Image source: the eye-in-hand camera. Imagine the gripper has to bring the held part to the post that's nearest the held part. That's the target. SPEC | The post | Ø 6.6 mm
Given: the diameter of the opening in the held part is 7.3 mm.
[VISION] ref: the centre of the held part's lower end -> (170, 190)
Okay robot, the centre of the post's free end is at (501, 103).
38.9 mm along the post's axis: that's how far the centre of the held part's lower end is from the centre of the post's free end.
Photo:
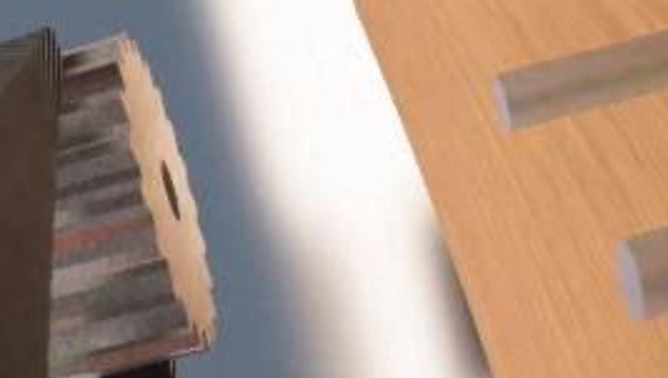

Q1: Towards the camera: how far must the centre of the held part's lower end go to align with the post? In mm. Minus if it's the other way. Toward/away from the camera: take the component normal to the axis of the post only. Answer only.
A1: 0.2
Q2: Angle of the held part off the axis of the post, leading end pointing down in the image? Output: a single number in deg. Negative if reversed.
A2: -1
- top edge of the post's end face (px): (493, 74)
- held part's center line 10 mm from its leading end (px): (87, 212)
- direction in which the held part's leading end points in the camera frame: [0.94, -0.26, -0.22]
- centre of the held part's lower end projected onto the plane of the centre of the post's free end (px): (500, 102)
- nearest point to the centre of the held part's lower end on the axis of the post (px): (170, 191)
